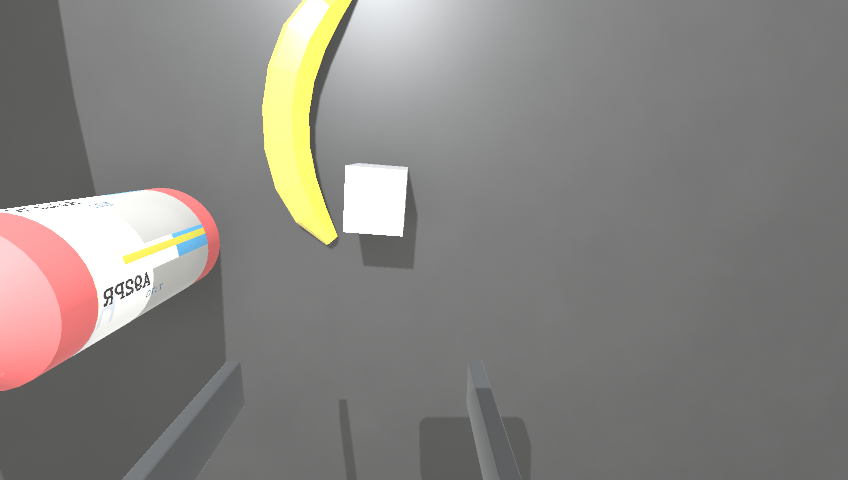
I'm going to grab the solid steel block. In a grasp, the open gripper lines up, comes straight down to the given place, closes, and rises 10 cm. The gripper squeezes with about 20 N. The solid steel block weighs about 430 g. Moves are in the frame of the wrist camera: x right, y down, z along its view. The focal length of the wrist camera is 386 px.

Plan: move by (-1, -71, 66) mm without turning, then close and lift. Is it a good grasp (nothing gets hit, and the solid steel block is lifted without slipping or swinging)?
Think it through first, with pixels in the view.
Open fingertips: (303, 194) and (451, 195)
Their height above the table: 55 mm
Way in: clear.
Between the pads: nothing. They close 6 mm short of it.
Answer: No.
